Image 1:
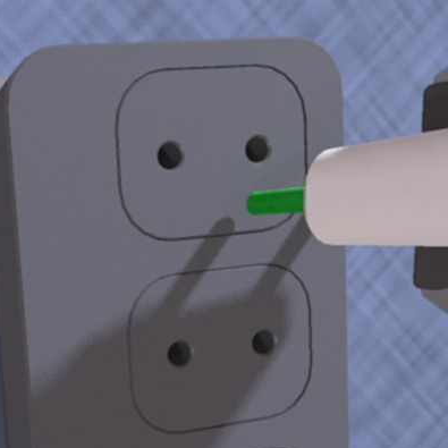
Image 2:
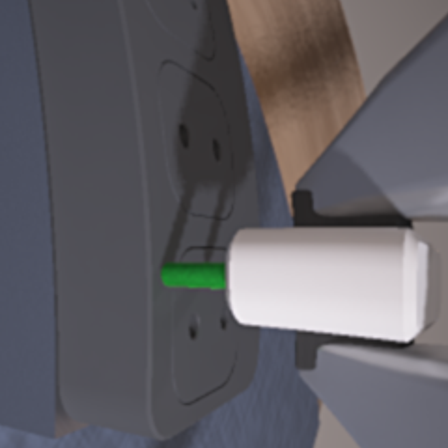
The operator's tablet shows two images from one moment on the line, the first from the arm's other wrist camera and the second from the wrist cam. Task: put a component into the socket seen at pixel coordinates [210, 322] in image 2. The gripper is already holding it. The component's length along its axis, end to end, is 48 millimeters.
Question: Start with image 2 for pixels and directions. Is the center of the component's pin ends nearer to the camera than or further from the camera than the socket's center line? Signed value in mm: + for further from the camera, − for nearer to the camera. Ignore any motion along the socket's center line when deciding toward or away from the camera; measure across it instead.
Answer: -15.6
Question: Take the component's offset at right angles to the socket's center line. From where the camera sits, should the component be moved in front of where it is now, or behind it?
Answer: behind
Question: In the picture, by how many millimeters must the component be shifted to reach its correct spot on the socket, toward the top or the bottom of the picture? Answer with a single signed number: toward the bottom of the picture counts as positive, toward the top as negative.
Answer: +9.7 mm
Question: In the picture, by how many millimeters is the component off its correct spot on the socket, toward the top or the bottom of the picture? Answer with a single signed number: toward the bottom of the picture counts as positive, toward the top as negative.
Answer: -9.7 mm
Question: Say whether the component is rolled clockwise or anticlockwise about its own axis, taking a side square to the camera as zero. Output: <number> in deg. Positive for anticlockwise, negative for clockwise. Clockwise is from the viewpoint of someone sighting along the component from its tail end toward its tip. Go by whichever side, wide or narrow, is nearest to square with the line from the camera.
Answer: 0.4
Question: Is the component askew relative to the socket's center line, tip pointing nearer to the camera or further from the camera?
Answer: further
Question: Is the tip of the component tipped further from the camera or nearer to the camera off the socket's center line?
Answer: further
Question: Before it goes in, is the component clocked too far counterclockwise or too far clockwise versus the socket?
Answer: clockwise
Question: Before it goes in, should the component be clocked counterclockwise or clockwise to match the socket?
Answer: counterclockwise
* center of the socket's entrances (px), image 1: (214, 152)
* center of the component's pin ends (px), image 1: (289, 201)
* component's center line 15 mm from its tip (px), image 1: (371, 195)
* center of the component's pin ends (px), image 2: (191, 274)
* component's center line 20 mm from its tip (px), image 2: (282, 277)
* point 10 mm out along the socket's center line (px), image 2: (251, 325)
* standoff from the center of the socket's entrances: 1.7 mm
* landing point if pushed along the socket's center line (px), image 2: (184, 274)
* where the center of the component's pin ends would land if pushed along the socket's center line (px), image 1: (283, 202)
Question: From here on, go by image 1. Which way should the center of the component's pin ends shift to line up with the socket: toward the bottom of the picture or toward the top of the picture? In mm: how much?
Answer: 11.9 mm up
